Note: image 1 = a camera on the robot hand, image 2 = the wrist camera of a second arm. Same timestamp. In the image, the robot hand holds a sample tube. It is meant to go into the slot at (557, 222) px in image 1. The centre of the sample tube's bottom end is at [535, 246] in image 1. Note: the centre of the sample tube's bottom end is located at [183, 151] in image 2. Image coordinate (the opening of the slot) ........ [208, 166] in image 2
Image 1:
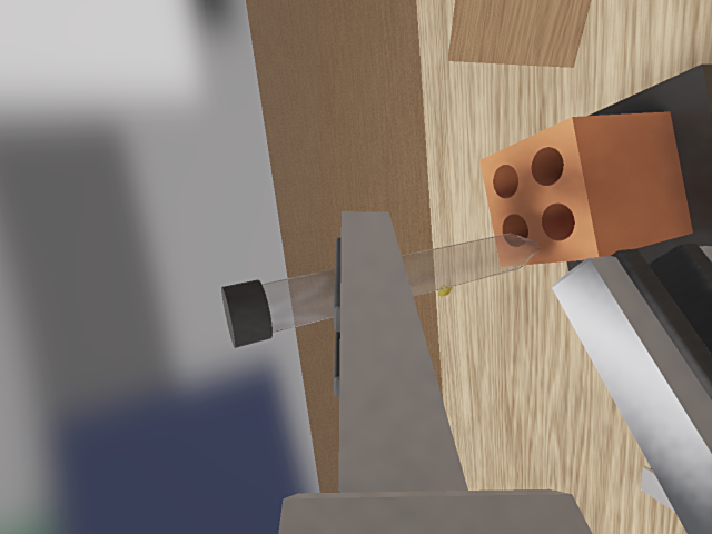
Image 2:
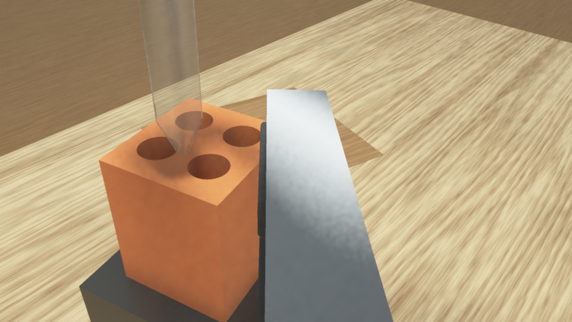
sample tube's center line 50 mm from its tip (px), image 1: [424, 271]
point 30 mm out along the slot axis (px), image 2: [203, 83]
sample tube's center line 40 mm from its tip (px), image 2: [169, 26]
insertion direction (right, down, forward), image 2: [-0.04, 0.81, 0.59]
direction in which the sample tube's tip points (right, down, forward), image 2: [-0.04, 0.81, 0.59]
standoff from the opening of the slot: 8.7 mm
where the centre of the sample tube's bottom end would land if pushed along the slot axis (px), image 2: [185, 174]
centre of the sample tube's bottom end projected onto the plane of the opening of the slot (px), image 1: [552, 242]
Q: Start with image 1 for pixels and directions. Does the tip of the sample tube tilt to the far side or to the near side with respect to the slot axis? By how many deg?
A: 0 deg
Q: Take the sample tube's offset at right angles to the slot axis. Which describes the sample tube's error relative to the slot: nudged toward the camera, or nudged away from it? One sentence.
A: It's nudged away from the camera.
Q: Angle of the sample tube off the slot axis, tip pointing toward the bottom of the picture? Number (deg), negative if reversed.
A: 0
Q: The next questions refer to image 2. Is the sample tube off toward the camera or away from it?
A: toward
